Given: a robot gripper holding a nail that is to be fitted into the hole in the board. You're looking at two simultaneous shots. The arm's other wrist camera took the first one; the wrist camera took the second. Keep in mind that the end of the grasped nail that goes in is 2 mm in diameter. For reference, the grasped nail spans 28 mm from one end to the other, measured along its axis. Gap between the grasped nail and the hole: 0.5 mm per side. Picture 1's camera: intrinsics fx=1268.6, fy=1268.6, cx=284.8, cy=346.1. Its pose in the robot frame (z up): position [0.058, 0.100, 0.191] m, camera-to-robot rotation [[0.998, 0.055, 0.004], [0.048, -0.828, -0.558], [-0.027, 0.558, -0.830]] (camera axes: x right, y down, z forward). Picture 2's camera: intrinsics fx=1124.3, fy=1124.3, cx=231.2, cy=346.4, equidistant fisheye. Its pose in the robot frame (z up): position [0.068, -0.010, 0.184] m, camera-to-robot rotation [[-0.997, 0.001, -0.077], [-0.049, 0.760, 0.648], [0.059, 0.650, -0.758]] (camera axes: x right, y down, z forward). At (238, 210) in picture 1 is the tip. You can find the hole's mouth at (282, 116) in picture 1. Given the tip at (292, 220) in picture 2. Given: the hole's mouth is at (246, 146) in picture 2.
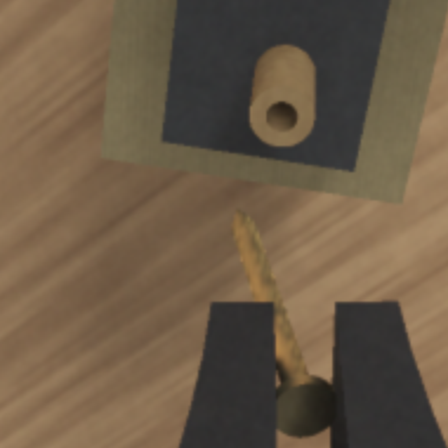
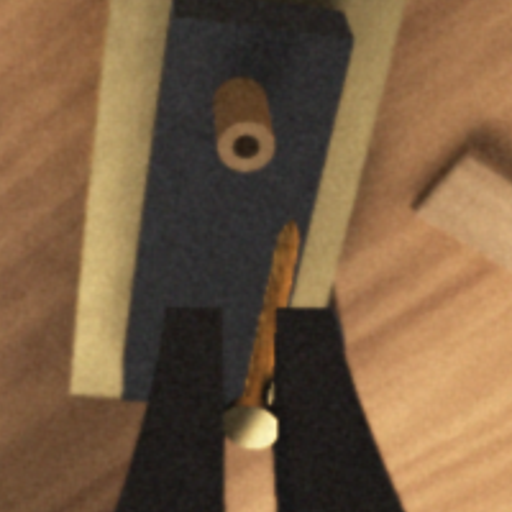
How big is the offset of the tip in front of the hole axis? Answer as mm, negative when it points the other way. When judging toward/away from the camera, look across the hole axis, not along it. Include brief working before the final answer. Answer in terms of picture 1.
Picture 1: tip at (238, 210), hole at (282, 116)
Picture 2: tip at (292, 220), hole at (246, 146)
Let g be the gap along the axis, d the offset away from picture 1's camera, and s the offset to the right in picture 1
s ≈ -3.1 mm
In picture 1 it looks 8.0 mm out along the axis: 0.4 g + 0.92 d + 0.03 s = 8.0
In picture 2 it looks 7.6 mm out along the axis: 0.51 g - 0.84 d - 0.19 s = 7.6
Solving: g = 16.5 mm, d = 1.6 mm
Final answer: -1.6
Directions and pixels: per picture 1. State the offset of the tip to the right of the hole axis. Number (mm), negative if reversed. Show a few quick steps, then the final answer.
Tip at (238, 210), hole at (282, 116)
Gap along the axis ≈ 16.4 mm
Pushed straight in, it lands at (248, 129)
Its miss has a component of 32.6 px to the left
Scale that way ≈ 10.59 px/mm
Offset = 32.6 / 10.59 = 3.1 mm
Final answer: -3.1
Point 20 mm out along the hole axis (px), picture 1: (274, 217)
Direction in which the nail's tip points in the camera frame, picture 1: [-0.19, -0.55, 0.81]
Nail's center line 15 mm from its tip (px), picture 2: (272, 318)
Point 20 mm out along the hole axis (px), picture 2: (261, 255)
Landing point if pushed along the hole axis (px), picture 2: (276, 135)
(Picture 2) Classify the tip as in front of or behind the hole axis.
In front
